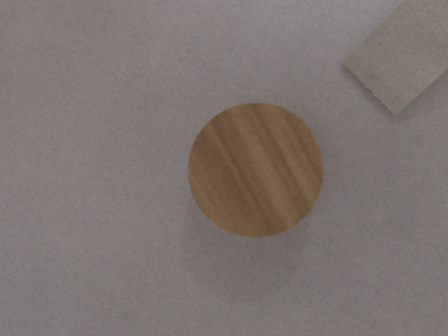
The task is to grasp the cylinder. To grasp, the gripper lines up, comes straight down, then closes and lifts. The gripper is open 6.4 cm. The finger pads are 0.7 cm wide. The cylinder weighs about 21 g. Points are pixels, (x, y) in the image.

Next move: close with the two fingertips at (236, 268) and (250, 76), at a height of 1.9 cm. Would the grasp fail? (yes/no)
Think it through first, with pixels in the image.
Way in: clear.
The fingers overlap it by 0.5 cm from their tips.
Width at the pads: 4.3 cm
Once gripped, the pads press on it about 5° from head-on.
Weight: about 21 g
Center of mass: (257, 166), 0.4 cm horizontally from the middle of where it's gripped
The pads can hold that.
Answer: no
